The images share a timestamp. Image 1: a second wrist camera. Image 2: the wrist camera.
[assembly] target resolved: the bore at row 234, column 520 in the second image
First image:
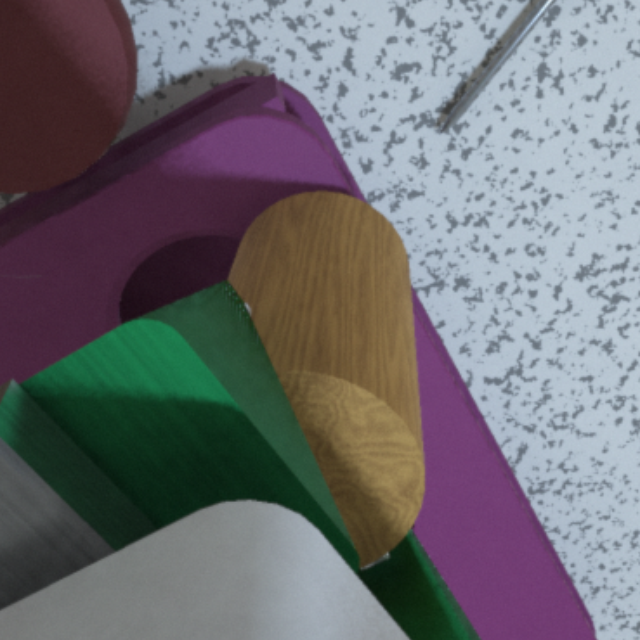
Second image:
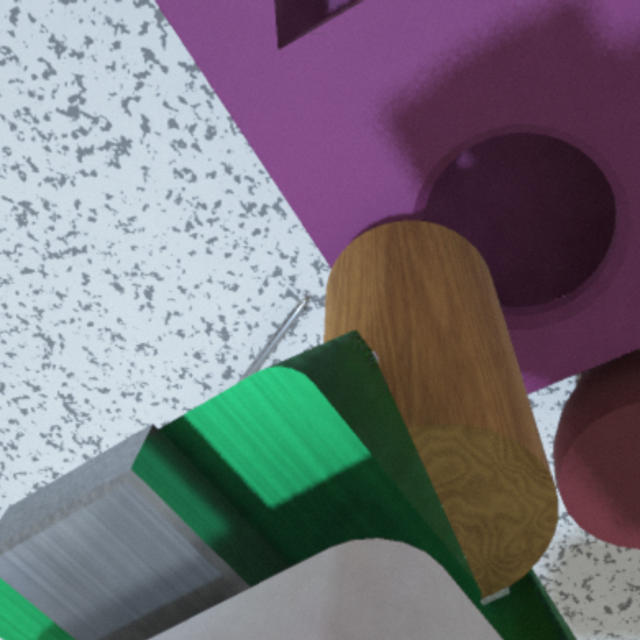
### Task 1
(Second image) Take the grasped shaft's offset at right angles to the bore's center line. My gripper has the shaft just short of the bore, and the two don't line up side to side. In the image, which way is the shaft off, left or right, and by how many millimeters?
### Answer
Left, 19.9 mm
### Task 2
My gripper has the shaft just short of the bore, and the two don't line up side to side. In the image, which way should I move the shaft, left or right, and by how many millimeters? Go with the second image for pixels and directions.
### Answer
Right, 19.9 mm
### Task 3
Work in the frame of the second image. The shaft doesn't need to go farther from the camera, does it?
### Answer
No, it doesn't.
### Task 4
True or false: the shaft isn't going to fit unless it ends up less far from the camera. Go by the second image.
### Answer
True
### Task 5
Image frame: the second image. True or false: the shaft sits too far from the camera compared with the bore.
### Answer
True
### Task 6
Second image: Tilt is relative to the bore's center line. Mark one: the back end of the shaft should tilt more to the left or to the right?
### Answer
left
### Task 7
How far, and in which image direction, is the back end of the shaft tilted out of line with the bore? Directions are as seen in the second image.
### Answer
7° to the right
